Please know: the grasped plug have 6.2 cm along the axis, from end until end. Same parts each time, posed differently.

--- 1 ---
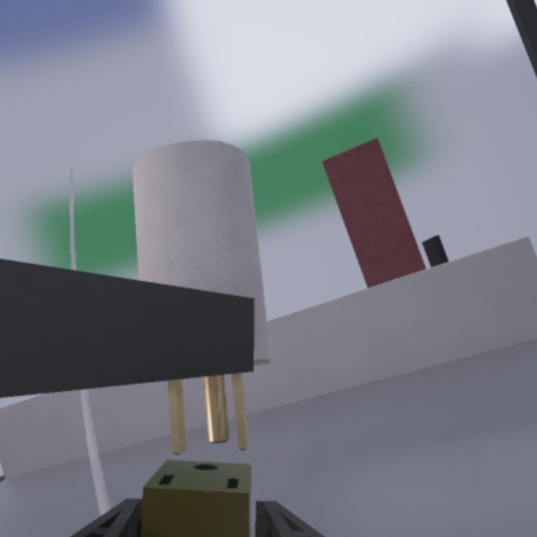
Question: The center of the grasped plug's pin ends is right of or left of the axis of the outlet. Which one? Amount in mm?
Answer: 2.5 mm right

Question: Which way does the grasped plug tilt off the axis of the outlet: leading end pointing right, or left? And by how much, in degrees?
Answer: 6 degrees right

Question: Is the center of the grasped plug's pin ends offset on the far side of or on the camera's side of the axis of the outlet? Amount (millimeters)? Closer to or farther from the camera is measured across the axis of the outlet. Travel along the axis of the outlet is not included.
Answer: 1.4 mm to the far side
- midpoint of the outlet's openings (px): [202, 474]
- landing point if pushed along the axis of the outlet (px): [214, 472]

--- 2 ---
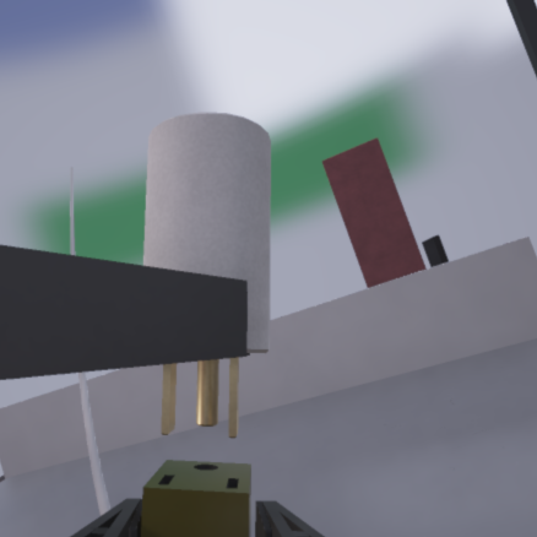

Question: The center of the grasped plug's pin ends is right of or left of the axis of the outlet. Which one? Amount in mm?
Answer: 0.0 mm

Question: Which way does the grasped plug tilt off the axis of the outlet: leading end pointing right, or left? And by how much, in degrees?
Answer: 0 degrees

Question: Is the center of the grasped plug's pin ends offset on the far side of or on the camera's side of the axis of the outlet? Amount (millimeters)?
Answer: 0.0 mm
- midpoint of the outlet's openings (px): [202, 474]
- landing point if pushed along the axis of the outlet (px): [202, 474]

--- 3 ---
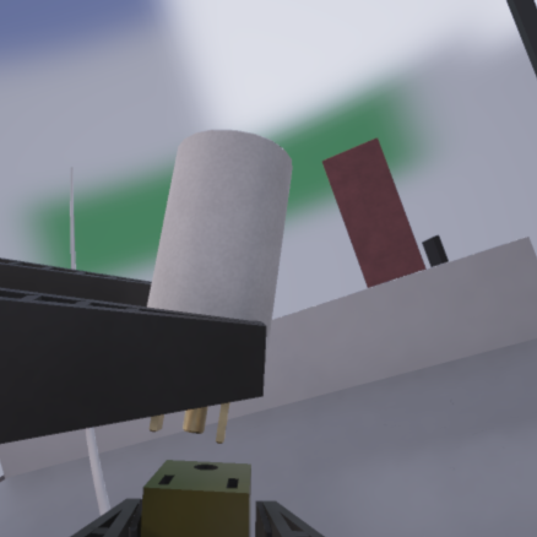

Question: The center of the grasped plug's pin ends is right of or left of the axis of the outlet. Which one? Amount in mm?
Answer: 2.8 mm left

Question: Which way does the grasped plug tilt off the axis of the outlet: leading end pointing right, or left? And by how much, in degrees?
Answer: 8 degrees left

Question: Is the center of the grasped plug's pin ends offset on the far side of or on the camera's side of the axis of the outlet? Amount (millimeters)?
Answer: 0.2 mm to the far side
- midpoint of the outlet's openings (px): [202, 474]
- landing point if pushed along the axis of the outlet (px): [189, 473]

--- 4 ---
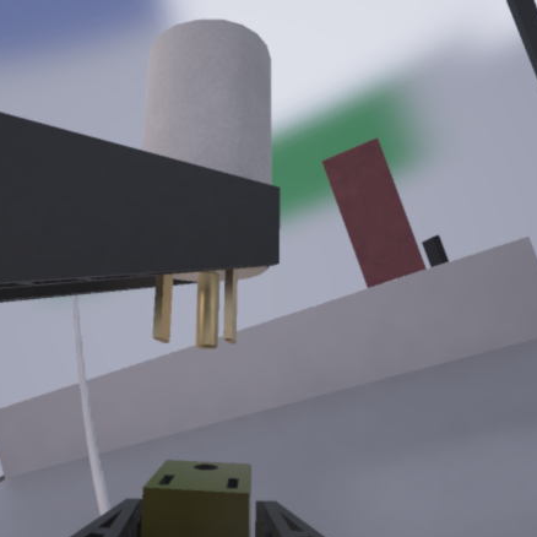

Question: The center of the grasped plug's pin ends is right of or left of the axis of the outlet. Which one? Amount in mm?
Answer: 1.0 mm left

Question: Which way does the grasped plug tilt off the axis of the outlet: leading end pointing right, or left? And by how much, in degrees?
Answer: 1 degree left

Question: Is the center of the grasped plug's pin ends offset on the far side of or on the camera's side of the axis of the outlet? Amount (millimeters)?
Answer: 7.9 mm to the camera's side
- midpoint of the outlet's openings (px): [202, 474]
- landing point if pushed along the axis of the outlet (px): [197, 485]
